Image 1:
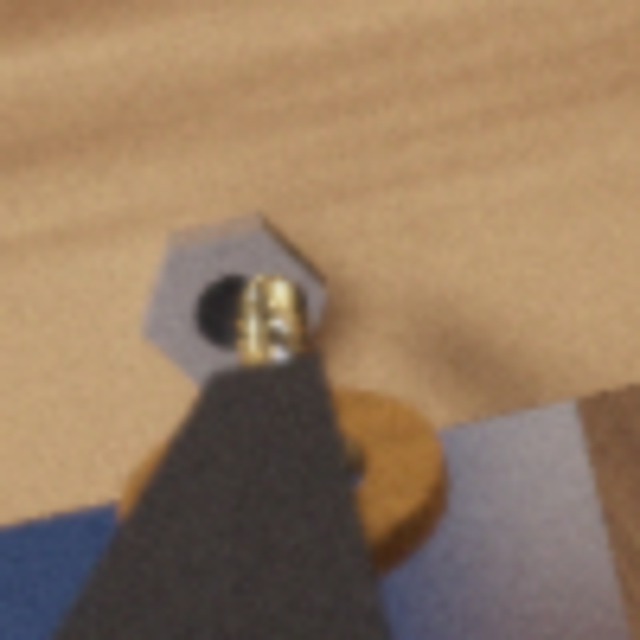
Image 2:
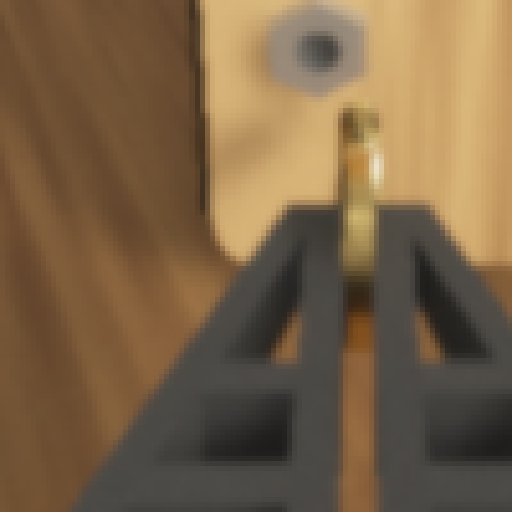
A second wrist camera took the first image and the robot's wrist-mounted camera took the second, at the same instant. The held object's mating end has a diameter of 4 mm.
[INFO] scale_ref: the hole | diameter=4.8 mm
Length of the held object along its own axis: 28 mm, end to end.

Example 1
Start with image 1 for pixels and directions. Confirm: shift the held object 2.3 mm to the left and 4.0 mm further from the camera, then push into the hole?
No. Tilt the held object's back end 3.3° nearer to the camera, pivoting on its tip. Then make that move, and guide it straight in.
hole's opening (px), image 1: [234, 313]
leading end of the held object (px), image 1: [273, 304]
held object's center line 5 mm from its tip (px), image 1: [276, 348]
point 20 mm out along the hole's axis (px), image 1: [249, 477]
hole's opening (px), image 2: [318, 52]
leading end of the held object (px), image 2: [358, 119]
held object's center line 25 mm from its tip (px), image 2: [358, 287]
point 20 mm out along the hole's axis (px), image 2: [324, 173]
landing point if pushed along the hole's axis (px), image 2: [354, 75]
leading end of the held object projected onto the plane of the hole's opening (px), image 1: [266, 247]
